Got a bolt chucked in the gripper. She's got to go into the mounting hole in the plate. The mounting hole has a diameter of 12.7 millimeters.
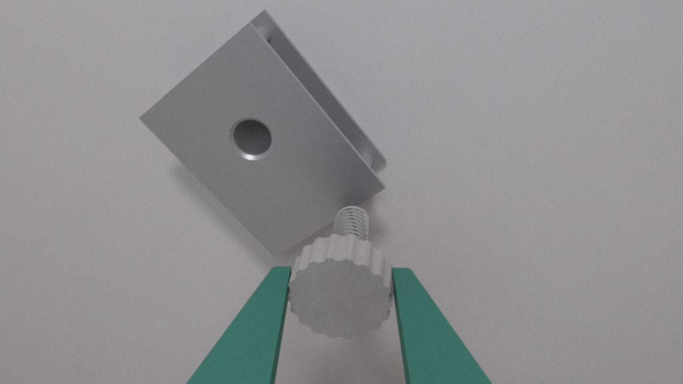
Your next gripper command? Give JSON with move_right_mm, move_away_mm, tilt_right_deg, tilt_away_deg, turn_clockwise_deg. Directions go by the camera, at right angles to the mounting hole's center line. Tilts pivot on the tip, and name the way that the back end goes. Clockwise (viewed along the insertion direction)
{"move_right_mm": -39.6, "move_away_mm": -14.0, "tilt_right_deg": 1, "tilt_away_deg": -2, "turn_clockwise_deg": 0}
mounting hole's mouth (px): (251, 139)
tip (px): (352, 220)
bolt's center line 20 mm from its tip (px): (346, 256)
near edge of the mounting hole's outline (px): (256, 122)
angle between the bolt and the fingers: 10°
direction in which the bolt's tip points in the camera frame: [0.11, -0.50, 0.86]
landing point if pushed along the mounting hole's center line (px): (354, 211)
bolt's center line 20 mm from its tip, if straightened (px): (348, 255)
